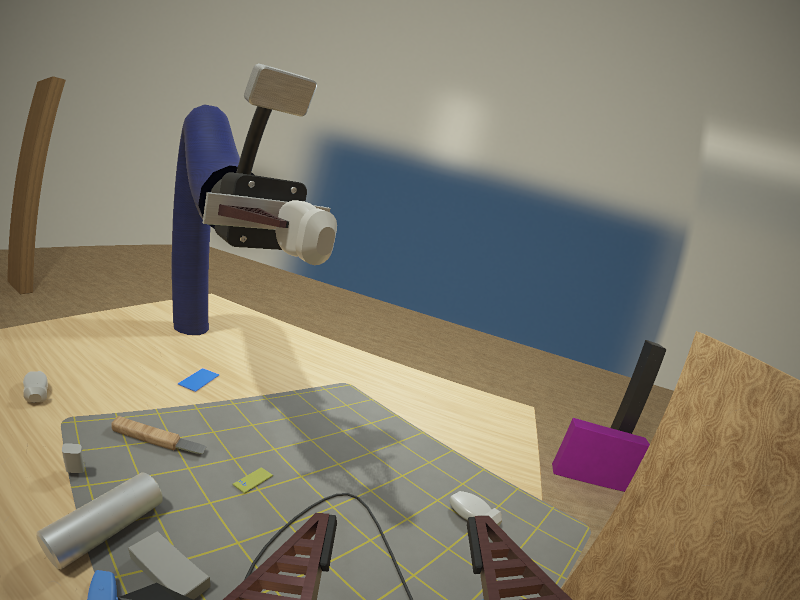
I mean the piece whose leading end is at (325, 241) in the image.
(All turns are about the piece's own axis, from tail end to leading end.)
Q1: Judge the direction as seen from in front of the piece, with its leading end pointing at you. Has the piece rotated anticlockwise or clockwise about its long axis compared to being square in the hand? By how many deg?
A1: Clockwise, 1°
